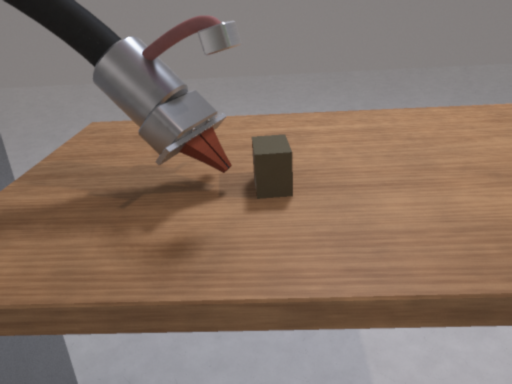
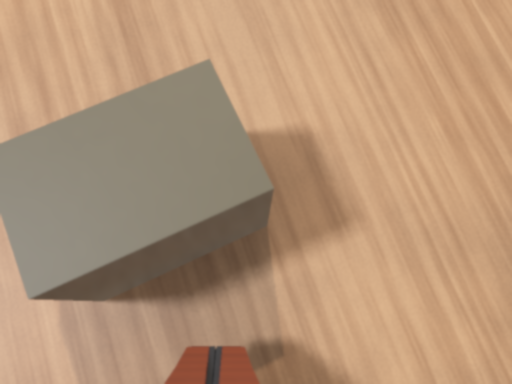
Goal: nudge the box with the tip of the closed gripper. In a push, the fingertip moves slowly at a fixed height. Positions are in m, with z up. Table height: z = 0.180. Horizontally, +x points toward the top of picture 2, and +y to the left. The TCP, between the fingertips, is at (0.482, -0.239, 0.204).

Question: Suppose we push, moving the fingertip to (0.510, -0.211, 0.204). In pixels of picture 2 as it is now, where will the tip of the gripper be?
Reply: (123, 249)

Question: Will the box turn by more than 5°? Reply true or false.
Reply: true
